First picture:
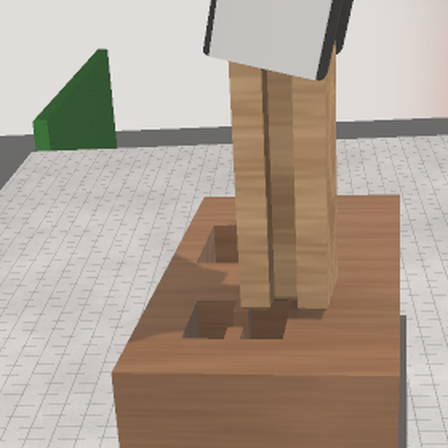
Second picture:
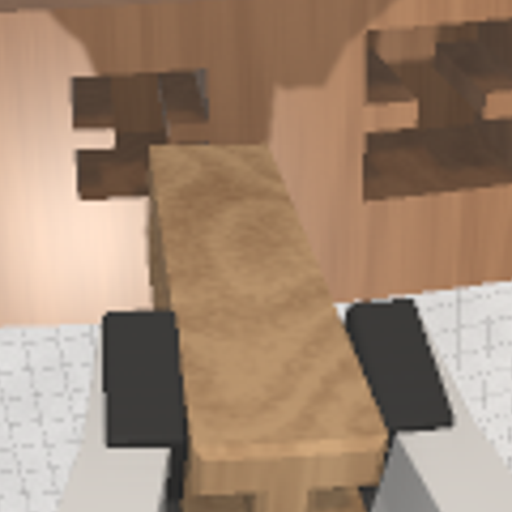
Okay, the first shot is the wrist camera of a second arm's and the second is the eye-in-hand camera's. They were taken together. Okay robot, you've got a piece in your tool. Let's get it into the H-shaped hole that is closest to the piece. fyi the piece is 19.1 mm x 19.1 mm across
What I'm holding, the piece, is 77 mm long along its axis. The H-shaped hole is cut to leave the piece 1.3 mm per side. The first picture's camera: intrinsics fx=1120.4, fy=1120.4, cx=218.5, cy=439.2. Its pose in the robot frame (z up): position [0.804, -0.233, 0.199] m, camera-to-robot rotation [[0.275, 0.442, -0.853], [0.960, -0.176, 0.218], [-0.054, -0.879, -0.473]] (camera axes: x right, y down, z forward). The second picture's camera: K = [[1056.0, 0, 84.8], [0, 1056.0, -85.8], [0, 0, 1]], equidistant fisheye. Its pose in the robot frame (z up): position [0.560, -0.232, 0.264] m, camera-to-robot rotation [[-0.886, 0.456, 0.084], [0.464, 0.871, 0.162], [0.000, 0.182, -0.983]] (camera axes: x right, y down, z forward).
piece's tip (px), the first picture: (290, 296)
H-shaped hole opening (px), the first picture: (238, 319)
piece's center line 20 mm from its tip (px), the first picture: (287, 209)
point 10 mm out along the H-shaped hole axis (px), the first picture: (236, 276)
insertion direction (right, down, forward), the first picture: [0.05, 0.88, 0.47]
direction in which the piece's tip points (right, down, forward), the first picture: [0.06, 0.88, 0.47]
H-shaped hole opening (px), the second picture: (141, 136)
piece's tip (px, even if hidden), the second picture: (205, 196)
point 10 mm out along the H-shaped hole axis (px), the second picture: (144, 161)
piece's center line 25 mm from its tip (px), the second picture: (224, 270)
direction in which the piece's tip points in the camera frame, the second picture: [0.00, -0.18, 0.98]
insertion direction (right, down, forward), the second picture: [0.00, -0.18, 0.98]
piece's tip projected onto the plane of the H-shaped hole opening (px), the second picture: (204, 192)
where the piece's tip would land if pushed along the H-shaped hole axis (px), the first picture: (290, 302)
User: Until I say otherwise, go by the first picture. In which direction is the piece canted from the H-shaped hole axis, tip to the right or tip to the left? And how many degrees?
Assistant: 0°
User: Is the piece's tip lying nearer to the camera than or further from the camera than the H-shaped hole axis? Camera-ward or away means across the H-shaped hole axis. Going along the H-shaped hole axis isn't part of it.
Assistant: further
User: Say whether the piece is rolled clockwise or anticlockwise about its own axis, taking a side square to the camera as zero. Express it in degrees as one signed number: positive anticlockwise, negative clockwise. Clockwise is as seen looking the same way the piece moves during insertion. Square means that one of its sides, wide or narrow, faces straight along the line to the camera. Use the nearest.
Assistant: -9
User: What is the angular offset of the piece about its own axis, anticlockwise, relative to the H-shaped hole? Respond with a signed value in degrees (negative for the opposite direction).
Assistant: -4
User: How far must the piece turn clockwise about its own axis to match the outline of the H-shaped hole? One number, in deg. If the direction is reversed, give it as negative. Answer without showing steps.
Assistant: -4
